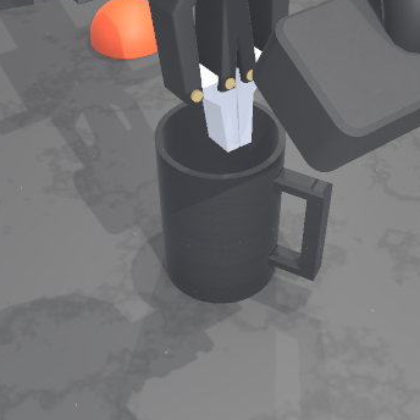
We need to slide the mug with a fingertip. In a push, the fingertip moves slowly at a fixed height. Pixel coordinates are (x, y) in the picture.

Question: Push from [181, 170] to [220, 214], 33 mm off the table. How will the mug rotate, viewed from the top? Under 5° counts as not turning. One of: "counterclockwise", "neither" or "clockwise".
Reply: neither
